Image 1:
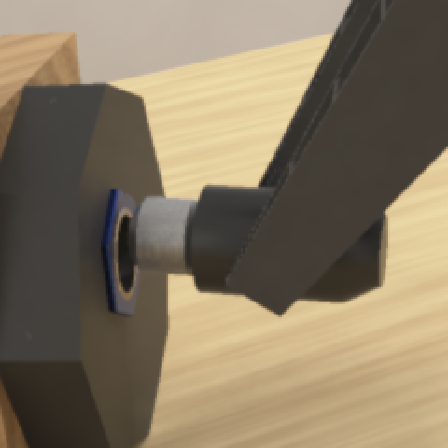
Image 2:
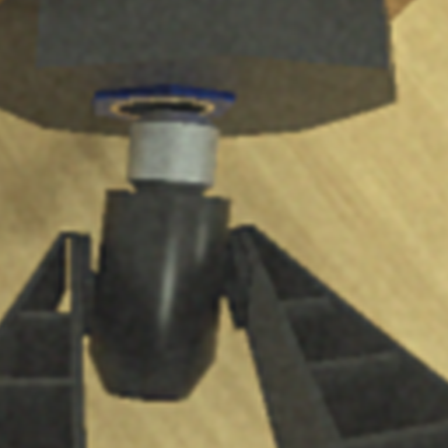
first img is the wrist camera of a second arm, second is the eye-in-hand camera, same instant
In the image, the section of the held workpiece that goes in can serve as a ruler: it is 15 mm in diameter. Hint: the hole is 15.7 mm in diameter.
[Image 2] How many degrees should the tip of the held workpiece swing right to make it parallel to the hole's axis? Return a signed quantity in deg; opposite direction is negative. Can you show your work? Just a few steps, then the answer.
Tip at (176, 115)
30 mm back along its center line: (158, 287)
If it were straight, that would be at (173, 288)
The difference has a component of 14.3 px left
At about 6.16 px/mm, that's 14.3 / 6.16 = 2.3 mm
Its rear end leans asin(2.3 / 30) = 4° that way, so its tip points right
Answer: -4

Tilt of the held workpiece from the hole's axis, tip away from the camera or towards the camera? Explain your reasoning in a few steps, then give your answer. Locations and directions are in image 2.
If it were straight, the held workpiece would be seen about 79° from end-on
It's seen about 82° from end-on
Its rear end leans 82 - 79 = 3° away from the camera, so its tip points towards the camera
Answer: Towards

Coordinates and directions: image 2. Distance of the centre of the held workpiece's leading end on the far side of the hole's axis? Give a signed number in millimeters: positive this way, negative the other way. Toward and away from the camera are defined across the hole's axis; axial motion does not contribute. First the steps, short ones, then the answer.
Image 2: tip at (176, 115), hole at (161, 109)
Image 1: tip at (135, 233), hole at (126, 253)
Let g be the gap along the axis, d the offset away from image 2's camera, and s the offset to the right in image 2
s ≈ 2.4 mm
In image 2 it looks 1.2 mm out along the axis: 0.98 g + 0.2 d = 1.2
In image 1 it looks -3.9 mm across the axis (down is positive): 0.87 d - 0.5 s = -3.9
Solving: g = 1.9 mm, d = -3.1 mm
Answer: -3.1
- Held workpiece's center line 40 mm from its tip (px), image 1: (337, 247)
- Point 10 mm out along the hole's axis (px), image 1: (176, 253)
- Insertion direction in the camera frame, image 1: [-0.98, 0.01, 0.19]
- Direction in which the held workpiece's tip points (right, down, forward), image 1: [-0.97, -0.07, 0.23]
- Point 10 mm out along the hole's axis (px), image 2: (161, 164)
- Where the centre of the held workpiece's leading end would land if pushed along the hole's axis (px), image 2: (176, 105)
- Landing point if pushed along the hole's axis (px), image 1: (126, 234)
